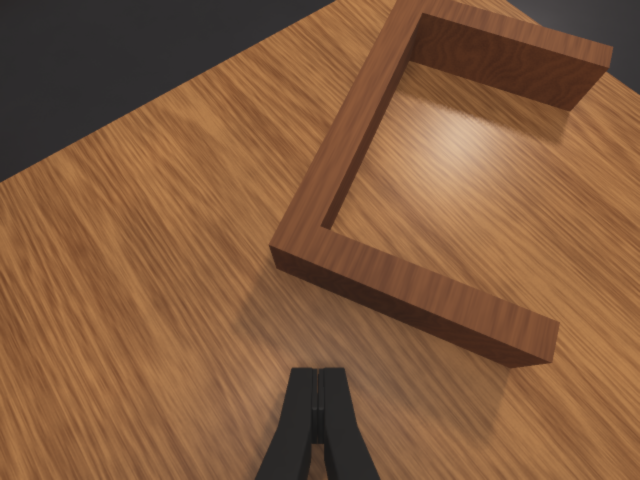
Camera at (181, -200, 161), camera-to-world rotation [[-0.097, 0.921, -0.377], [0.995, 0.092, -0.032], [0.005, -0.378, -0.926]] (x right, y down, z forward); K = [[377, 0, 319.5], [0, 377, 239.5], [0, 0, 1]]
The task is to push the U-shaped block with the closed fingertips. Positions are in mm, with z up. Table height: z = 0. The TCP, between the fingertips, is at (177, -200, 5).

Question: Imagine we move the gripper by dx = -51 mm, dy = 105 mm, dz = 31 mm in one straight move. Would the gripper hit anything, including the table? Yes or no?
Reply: Yes

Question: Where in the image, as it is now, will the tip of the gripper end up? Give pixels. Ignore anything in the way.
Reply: (628, 258)
